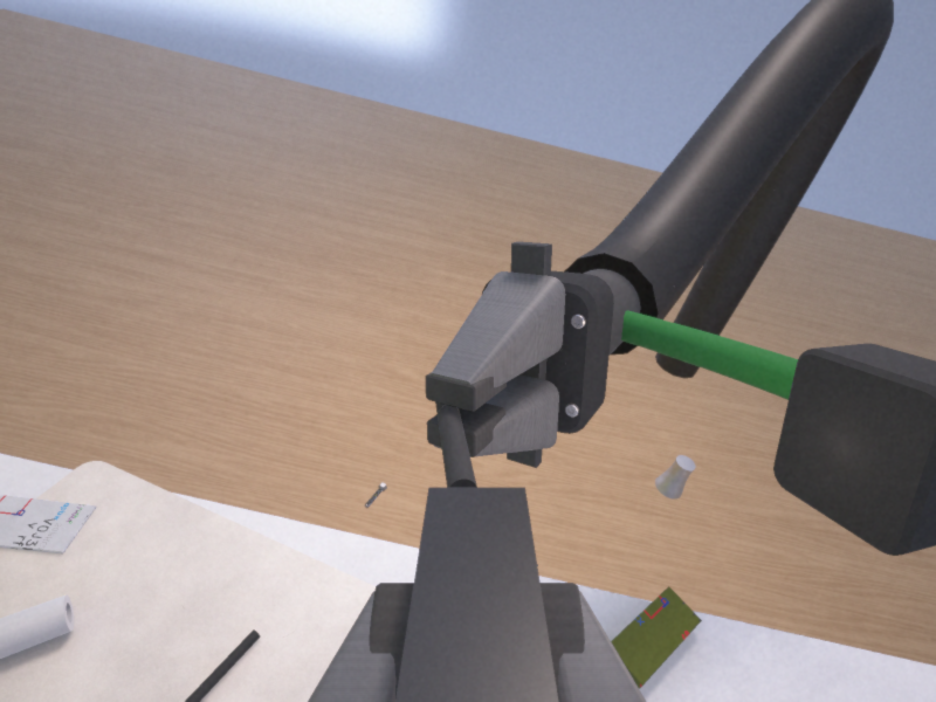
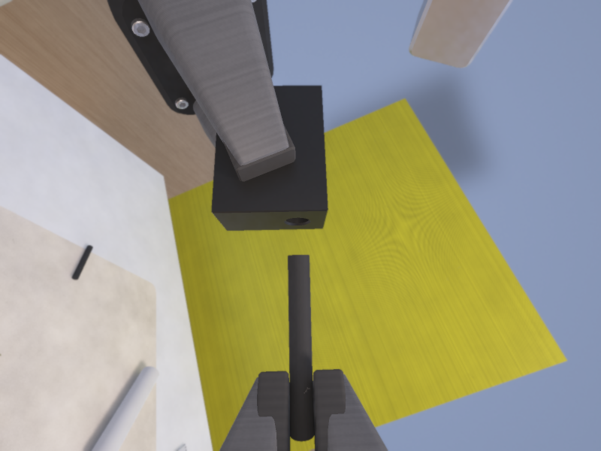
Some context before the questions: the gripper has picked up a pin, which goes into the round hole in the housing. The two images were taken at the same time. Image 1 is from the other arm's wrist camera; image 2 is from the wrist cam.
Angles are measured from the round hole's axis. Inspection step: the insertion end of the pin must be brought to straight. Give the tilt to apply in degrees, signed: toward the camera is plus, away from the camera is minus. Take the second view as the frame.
-8°
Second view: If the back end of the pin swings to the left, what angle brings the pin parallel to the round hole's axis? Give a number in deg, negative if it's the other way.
0
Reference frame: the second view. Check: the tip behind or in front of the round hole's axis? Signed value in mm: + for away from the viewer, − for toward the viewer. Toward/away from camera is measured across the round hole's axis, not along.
2.5
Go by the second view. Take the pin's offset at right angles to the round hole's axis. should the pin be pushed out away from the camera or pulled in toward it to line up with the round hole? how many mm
pulled in toward the camera, 2.5 mm
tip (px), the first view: [462, 492]
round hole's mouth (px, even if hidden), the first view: [474, 522]
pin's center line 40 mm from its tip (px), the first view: [447, 409]
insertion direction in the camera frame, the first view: [0.00, 0.33, -0.95]
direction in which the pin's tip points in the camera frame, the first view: [0.14, 0.32, -0.94]
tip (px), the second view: [298, 255]
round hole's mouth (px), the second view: [297, 221]
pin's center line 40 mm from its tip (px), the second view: [301, 399]
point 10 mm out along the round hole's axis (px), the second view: [298, 254]
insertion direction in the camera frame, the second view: [-0.03, -0.96, 0.29]
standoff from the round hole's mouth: 9.7 mm
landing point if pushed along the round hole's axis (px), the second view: [297, 224]
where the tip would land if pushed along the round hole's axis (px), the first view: [461, 522]
